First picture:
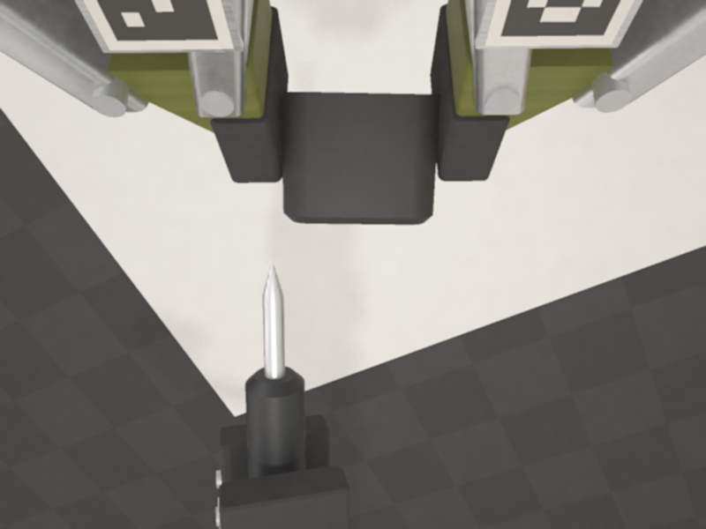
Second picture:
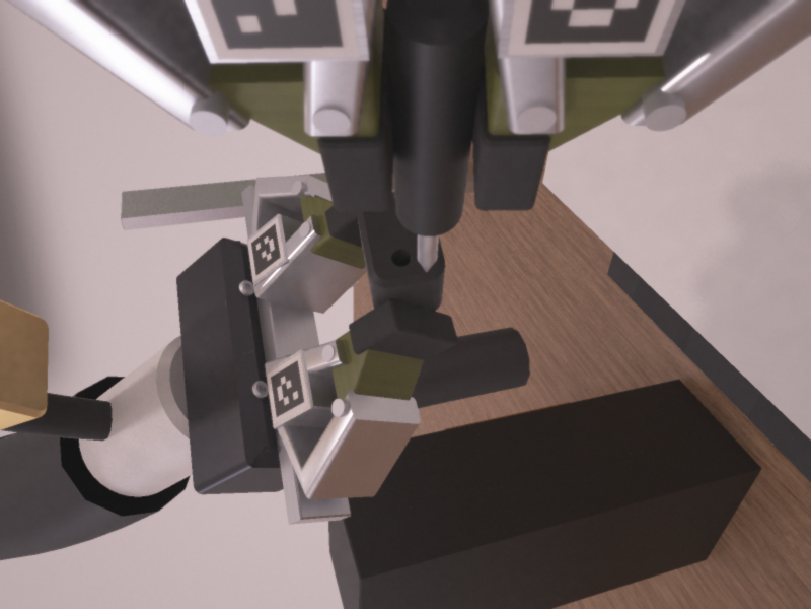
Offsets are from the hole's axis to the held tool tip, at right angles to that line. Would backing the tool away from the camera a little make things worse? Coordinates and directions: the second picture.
No

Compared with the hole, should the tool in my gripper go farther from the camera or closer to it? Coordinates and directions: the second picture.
It should go farther from the camera.

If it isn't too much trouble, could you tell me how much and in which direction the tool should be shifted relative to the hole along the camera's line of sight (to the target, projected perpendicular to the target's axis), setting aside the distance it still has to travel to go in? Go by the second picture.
8.9 mm away from the camera

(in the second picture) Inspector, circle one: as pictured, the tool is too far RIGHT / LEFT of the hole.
Right

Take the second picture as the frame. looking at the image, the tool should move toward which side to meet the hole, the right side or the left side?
the left side
